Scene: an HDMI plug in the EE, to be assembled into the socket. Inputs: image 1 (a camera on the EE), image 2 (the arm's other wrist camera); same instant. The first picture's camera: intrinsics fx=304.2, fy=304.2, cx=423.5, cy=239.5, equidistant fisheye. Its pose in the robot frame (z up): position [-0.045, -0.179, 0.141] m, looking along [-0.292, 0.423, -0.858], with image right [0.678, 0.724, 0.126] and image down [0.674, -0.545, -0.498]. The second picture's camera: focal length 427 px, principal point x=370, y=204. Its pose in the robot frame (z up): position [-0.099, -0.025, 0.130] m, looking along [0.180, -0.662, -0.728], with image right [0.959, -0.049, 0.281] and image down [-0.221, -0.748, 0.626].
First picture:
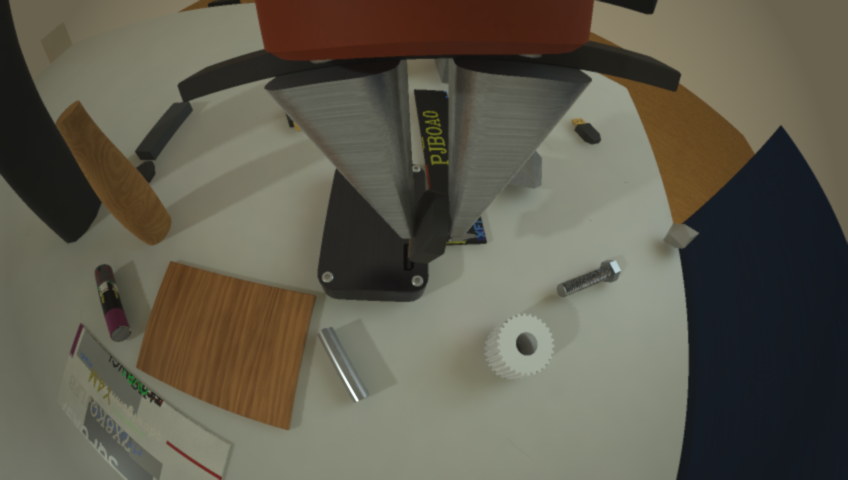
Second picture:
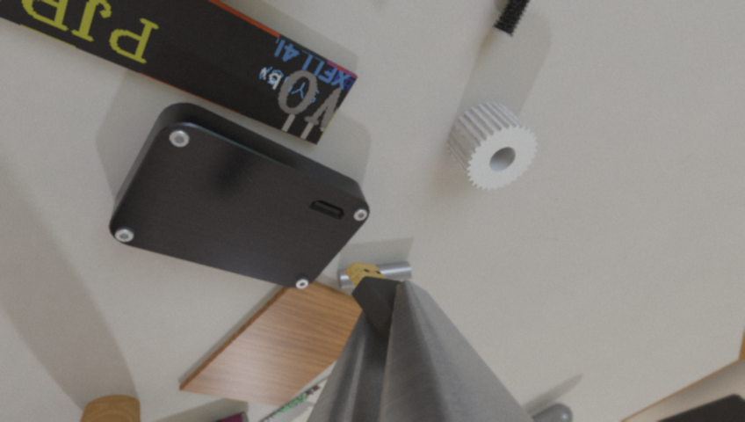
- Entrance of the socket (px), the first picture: x=409, y=257
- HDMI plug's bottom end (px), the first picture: x=414, y=240
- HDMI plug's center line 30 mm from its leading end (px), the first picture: x=441, y=215
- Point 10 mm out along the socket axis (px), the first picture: x=410, y=246
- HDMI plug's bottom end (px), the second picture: x=361, y=268
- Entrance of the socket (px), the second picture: x=328, y=209
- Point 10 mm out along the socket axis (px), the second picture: x=334, y=227
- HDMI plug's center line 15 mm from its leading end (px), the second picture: x=387, y=300
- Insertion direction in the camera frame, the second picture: [-0.28, -0.63, 0.73]
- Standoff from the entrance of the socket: 27.1 mm
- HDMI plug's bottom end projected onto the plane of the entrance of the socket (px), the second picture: x=342, y=215
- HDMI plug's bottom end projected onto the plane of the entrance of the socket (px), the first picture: x=409, y=269
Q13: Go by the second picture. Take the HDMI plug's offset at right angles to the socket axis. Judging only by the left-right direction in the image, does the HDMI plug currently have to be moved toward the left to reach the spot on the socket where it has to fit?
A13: Yes
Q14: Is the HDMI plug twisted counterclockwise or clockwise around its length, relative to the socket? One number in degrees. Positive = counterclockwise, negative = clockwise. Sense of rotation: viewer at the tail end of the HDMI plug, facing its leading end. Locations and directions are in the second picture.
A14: -3
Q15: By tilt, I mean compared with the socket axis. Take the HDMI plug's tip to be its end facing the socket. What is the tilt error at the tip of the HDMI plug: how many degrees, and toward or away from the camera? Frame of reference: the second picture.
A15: 6° toward the camera
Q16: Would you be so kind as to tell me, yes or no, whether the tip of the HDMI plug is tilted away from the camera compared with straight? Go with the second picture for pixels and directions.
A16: No
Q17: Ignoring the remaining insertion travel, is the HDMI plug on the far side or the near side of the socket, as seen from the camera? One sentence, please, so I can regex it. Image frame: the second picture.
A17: It is on the far side.
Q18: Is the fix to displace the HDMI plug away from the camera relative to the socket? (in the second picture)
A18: No
